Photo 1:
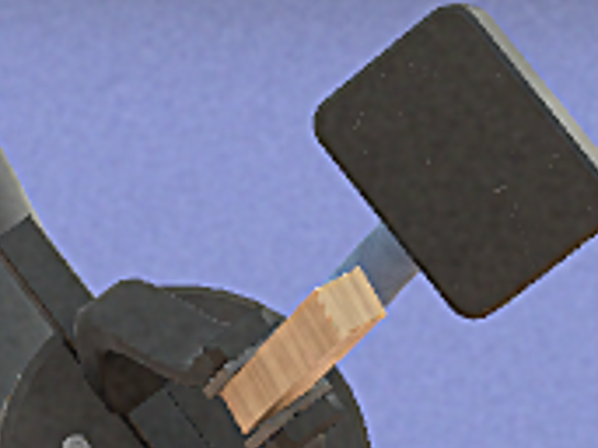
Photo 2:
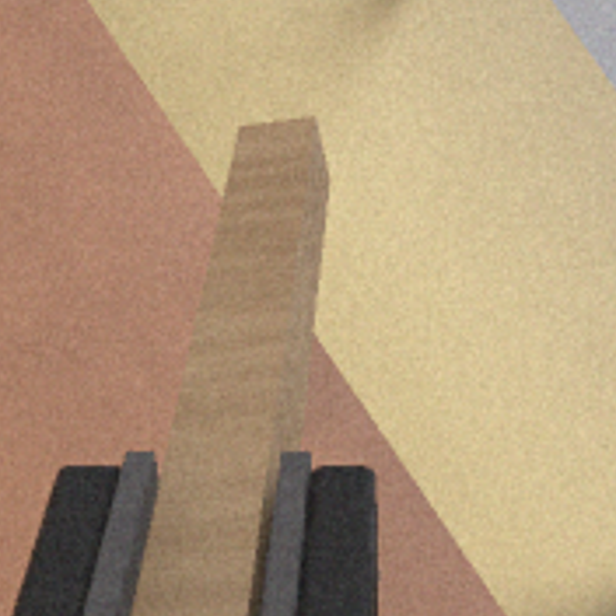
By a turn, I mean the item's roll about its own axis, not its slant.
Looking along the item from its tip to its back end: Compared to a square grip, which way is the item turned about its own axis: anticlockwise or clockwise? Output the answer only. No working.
Clockwise

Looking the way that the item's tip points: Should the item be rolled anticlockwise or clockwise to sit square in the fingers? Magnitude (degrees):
8.9 deg clockwise

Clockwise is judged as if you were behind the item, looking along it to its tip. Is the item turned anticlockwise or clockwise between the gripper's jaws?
Anticlockwise

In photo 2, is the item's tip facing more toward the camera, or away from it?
Away

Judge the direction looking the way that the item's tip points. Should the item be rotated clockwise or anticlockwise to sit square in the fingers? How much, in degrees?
8.9 deg clockwise
